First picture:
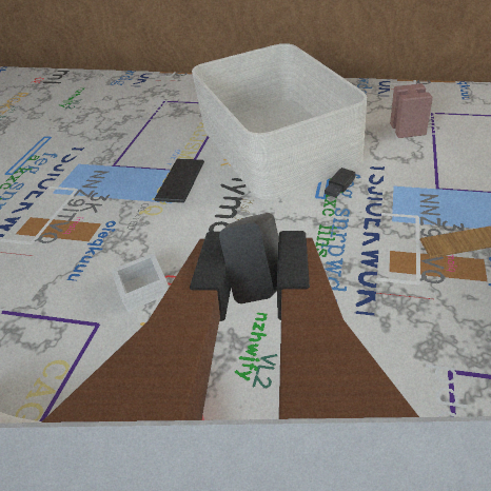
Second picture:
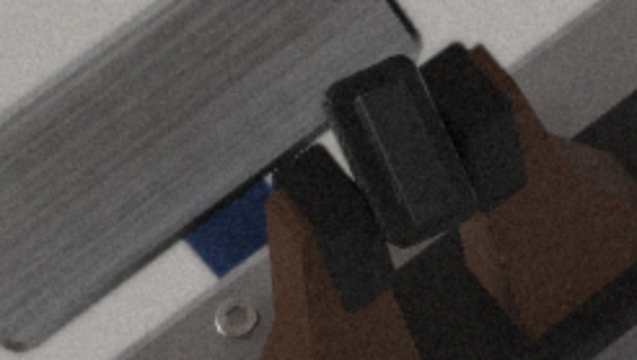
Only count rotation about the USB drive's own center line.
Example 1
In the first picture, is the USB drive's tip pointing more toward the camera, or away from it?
Away

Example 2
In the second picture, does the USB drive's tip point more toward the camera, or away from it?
Toward

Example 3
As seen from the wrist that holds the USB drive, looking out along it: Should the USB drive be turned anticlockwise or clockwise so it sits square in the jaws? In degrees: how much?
12° clockwise

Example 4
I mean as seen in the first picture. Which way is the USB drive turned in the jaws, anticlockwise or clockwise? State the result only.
Anticlockwise
